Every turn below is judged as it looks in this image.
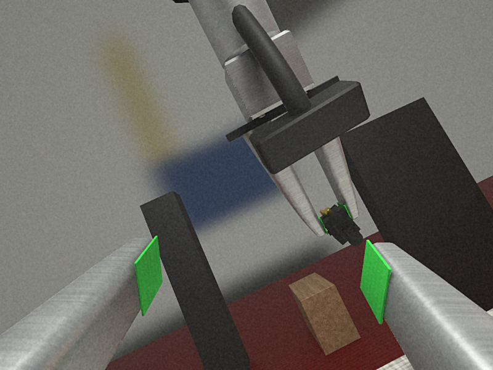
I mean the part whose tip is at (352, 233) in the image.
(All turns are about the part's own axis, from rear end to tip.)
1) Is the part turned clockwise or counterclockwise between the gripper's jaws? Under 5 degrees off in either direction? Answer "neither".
counterclockwise
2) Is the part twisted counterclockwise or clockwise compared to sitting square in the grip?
counterclockwise
